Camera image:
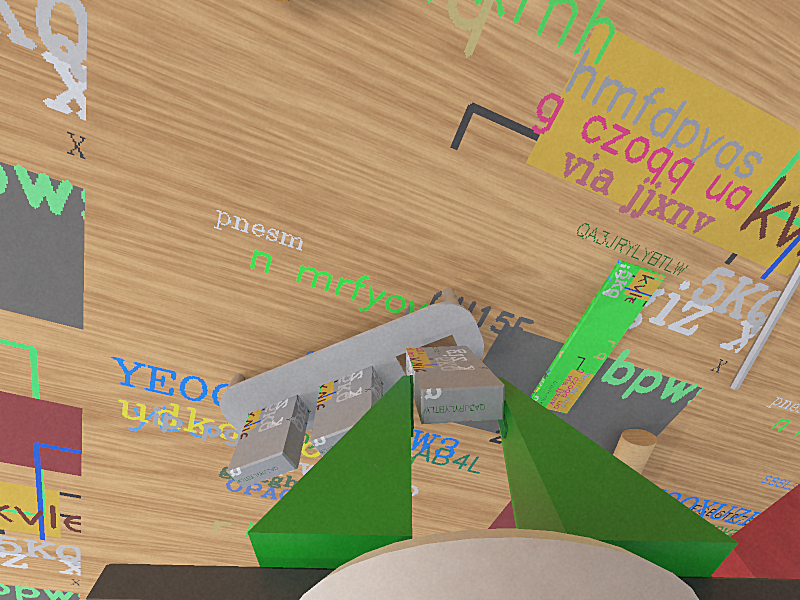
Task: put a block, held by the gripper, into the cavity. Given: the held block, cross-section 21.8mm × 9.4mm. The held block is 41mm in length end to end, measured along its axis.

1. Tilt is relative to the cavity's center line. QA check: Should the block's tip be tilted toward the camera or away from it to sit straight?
The tip should be tilted 20° toward the camera.

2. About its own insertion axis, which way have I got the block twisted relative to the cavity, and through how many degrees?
Clockwise, through 24 degrees.

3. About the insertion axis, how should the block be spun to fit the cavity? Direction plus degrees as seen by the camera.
CCW 24°

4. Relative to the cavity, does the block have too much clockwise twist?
Yes.

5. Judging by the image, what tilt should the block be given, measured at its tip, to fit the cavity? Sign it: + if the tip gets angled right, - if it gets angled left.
6°

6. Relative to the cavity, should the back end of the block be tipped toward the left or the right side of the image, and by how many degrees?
Toward the left side, 6 degrees

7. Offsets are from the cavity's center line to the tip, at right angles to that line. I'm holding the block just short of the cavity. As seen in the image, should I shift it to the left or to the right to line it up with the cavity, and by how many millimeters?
To the left, 2 mm

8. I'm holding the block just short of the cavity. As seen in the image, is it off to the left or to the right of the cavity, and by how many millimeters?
To the right, 2 mm

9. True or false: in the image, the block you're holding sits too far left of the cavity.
False
